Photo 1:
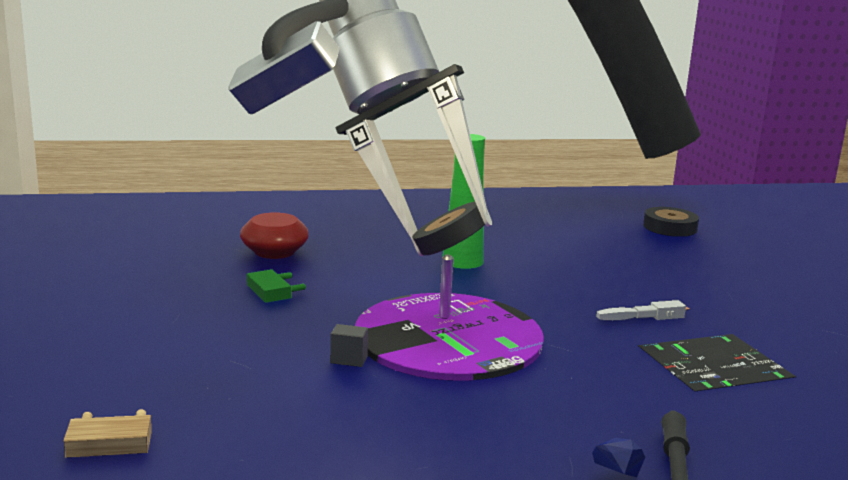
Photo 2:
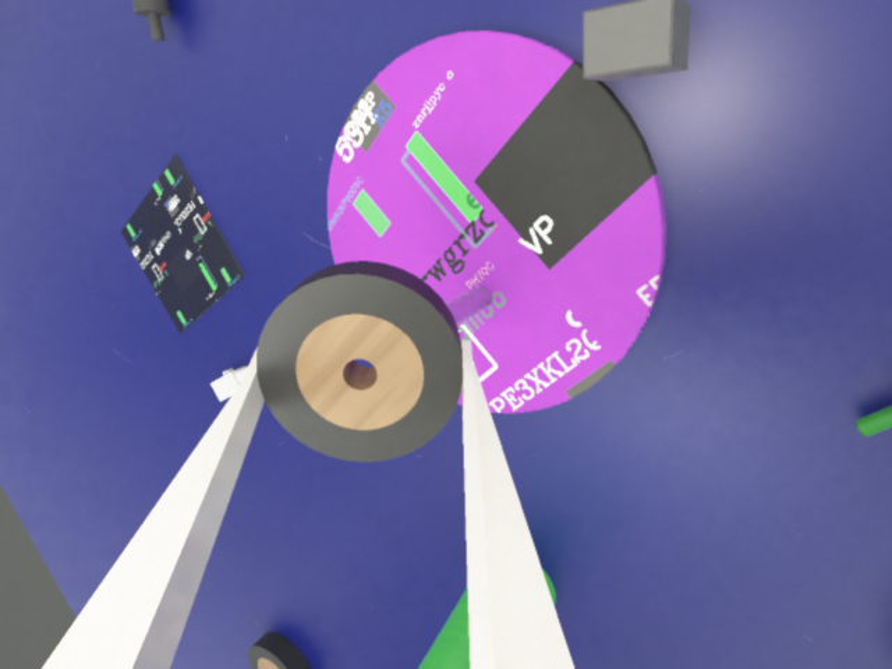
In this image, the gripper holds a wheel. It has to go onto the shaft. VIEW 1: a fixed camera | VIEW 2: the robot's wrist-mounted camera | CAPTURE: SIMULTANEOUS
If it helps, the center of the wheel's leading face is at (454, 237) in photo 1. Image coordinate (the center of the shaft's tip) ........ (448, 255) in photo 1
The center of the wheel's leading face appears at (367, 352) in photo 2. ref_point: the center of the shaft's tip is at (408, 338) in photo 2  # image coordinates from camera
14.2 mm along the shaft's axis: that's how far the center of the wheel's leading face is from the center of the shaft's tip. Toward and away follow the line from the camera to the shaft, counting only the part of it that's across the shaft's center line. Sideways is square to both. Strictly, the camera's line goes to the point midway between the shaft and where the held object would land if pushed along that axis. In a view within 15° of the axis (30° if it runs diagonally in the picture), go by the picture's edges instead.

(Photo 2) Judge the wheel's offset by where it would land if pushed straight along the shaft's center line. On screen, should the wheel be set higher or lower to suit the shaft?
lower
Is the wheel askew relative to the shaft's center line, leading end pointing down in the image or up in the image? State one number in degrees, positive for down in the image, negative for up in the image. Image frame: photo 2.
-16
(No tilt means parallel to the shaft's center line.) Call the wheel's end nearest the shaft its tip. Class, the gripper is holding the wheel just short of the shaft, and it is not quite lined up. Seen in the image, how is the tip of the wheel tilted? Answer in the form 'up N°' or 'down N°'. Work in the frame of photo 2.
up 16°
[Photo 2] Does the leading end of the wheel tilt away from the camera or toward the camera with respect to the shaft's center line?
Away
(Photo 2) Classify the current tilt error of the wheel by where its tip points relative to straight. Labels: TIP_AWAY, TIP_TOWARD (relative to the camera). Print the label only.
TIP_AWAY
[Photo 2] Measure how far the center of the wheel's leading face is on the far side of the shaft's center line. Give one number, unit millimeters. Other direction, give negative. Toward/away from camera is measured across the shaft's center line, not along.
3.3
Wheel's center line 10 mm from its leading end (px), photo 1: (447, 225)
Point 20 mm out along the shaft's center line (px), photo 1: (449, 229)
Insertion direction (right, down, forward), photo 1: [-0.05, 0.94, 0.33]
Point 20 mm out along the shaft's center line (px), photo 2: (365, 362)
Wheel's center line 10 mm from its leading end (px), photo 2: (362, 367)
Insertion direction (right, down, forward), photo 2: [0.52, -0.34, 0.78]
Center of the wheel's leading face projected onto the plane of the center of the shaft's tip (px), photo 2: (397, 336)
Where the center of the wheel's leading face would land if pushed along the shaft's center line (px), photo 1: (453, 256)
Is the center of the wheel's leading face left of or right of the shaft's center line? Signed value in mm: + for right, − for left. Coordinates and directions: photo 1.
3.8
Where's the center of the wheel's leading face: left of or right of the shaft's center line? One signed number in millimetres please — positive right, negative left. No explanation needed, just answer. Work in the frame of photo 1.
3.8
